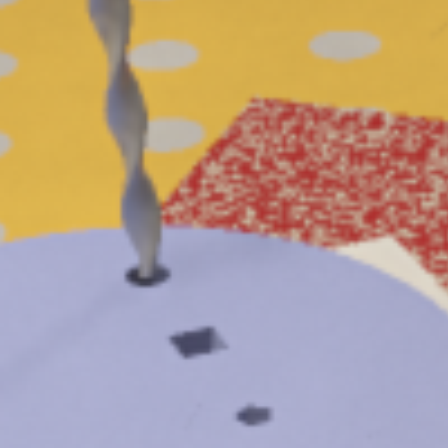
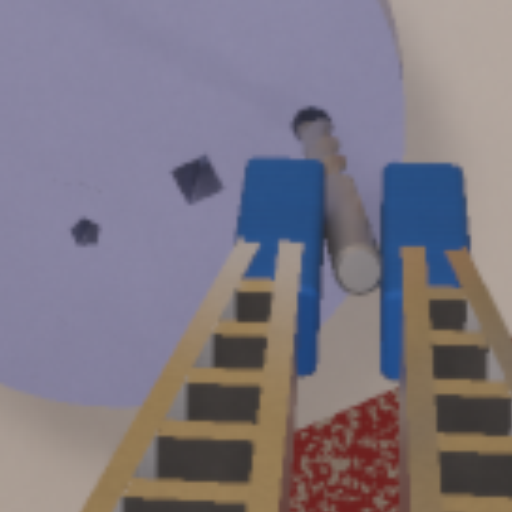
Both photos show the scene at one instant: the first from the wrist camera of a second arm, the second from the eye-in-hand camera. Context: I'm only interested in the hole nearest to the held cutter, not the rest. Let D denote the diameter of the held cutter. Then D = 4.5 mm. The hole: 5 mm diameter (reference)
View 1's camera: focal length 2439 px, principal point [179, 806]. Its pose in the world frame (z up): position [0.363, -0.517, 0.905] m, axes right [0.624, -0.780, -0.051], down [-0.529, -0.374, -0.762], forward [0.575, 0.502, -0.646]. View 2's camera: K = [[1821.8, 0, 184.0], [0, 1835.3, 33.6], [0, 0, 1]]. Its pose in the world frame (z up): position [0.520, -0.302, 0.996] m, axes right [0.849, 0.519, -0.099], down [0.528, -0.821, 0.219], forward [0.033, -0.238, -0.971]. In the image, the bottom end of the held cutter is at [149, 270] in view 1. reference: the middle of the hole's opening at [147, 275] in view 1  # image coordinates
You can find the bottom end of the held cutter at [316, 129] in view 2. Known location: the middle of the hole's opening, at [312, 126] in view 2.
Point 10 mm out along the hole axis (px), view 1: [141, 191]
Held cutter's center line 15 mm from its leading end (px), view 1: [129, 138]
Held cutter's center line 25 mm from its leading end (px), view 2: [328, 168]
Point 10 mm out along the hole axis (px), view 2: [309, 149]
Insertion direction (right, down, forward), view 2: [0.10, -0.22, 0.97]
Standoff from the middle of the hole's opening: 0.3 mm
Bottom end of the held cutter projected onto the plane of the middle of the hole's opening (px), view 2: [316, 128]
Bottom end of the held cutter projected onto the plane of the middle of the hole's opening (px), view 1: [149, 273]
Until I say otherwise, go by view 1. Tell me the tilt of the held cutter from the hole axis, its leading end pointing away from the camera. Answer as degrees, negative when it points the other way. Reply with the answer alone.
-6
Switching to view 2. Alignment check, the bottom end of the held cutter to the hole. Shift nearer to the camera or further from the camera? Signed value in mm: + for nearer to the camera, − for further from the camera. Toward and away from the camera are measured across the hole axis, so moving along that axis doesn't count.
+0.2
